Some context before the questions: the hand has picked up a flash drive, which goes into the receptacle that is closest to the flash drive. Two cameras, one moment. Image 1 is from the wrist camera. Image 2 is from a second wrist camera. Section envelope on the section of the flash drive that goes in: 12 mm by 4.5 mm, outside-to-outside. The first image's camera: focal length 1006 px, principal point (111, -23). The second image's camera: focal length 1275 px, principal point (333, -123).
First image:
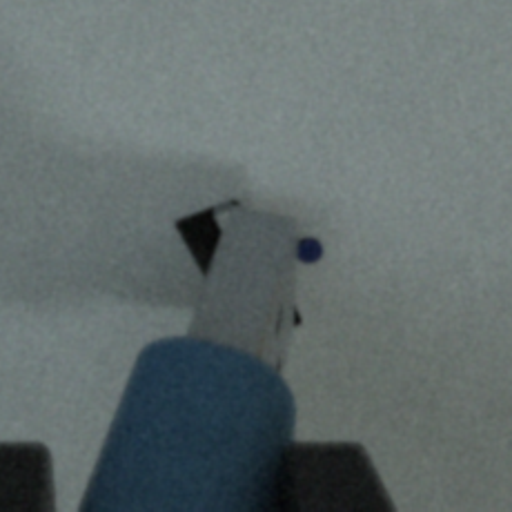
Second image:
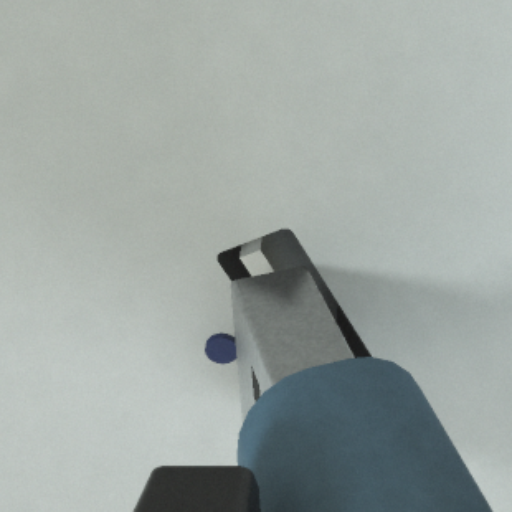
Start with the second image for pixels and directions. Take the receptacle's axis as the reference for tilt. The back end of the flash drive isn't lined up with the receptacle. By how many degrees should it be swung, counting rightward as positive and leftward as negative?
-17°
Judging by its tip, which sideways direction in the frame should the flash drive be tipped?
Right
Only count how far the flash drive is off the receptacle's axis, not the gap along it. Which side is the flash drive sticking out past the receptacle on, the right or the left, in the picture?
left
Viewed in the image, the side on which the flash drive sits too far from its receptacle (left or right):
Left
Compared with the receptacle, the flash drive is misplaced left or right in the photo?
Left
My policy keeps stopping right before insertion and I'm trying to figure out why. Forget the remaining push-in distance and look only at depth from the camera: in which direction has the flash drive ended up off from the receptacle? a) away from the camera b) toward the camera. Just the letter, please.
a
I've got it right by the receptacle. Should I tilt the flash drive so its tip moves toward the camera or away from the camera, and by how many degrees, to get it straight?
Tip toward the camera, 13°
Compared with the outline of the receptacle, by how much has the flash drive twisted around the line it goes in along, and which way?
Clockwise, 25°.
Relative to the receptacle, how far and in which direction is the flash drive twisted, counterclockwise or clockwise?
It's twisted 25° clockwise.
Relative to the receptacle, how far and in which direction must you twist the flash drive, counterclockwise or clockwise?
Twist it 25° counterclockwise.
